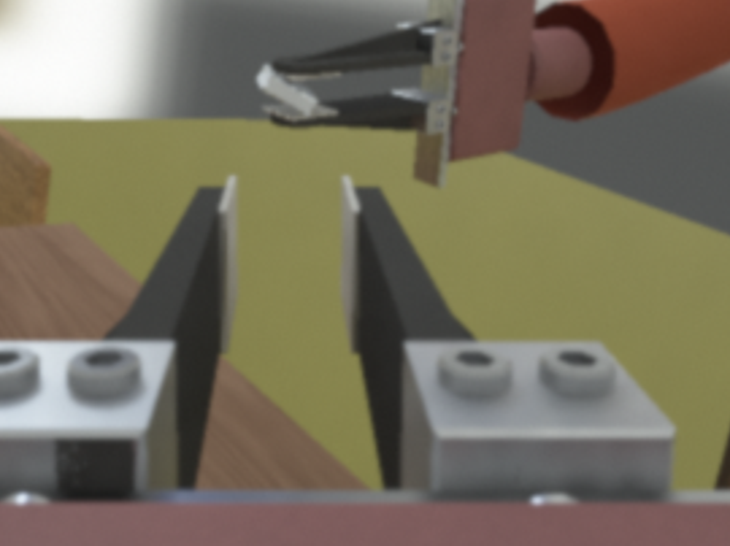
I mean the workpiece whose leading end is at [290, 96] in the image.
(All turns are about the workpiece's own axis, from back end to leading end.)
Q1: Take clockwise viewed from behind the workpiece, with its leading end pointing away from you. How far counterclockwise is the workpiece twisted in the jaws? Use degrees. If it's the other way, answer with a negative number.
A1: +28.9
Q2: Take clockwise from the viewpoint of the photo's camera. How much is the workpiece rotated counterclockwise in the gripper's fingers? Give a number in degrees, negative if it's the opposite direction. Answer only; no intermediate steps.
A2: -28.9
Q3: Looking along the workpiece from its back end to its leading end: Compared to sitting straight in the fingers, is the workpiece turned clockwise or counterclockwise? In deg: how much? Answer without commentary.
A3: counterclockwise, 28.9°
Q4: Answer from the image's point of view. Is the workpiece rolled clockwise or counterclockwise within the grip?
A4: clockwise
